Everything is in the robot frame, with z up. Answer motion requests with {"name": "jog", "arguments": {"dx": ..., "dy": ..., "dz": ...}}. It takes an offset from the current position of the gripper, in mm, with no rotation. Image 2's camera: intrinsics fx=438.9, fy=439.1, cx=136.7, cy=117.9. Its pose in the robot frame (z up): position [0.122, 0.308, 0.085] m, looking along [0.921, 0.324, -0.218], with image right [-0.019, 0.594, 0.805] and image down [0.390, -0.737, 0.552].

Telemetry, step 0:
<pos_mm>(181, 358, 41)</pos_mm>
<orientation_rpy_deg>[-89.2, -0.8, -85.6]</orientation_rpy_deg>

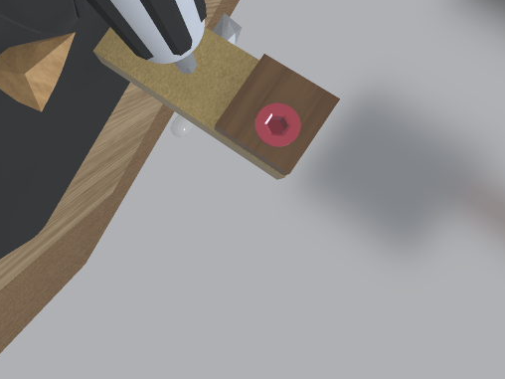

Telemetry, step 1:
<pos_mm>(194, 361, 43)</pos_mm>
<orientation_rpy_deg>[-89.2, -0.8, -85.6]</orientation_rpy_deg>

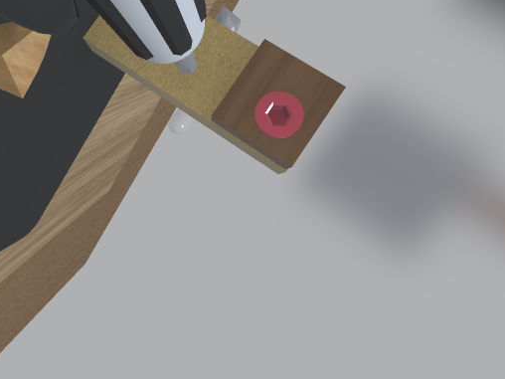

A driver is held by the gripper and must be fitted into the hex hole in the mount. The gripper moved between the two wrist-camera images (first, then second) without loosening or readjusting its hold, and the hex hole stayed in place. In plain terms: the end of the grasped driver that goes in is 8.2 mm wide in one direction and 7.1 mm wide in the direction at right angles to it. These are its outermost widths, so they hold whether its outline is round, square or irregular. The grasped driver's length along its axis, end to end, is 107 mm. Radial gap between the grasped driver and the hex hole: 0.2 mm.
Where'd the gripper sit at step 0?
(181, 358, 41)
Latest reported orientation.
[-89.2, -0.8, -85.6]
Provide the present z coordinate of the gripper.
43
